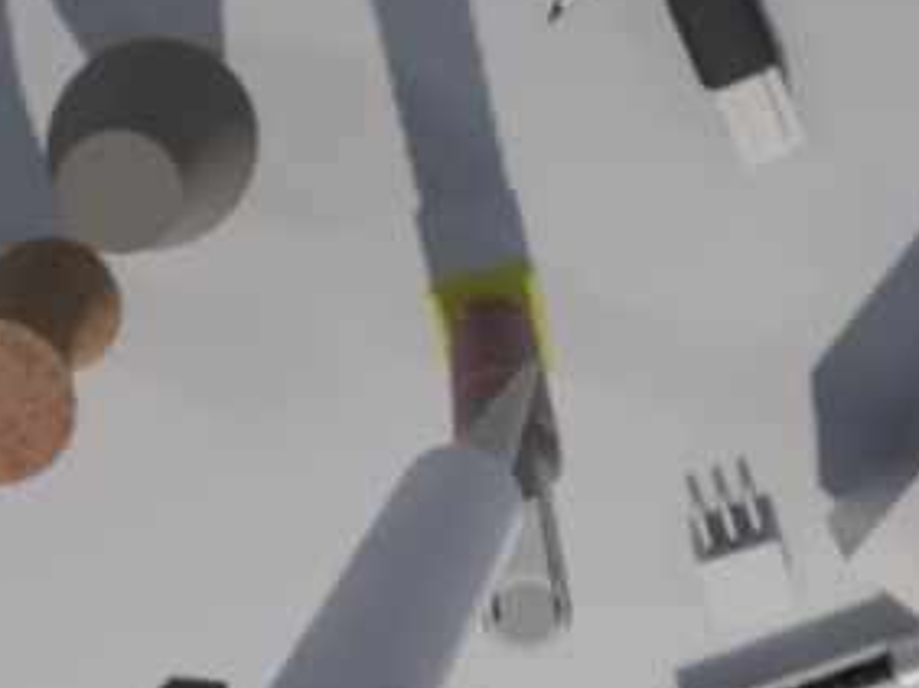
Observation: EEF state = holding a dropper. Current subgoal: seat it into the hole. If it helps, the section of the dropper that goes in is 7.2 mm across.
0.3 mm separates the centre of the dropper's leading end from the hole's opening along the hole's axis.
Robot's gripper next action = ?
Swing the dropper's back end 12° to the right and 4° away from the viewer, pivoting on its tip. Move the dropper 5 mm to the left and 32 mm away from the viewer. Then push it straight in.

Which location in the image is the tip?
(532, 365)

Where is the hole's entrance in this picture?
(527, 614)

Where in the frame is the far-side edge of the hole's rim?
(531, 644)

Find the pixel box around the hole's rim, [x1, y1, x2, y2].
[492, 583, 561, 644]

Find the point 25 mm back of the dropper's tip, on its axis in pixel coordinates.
(494, 438)

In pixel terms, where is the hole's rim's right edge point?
(561, 609)

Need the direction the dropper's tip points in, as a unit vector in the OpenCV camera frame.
[0.24, -0.42, 0.88]

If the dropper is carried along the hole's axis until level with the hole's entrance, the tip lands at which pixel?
(532, 364)
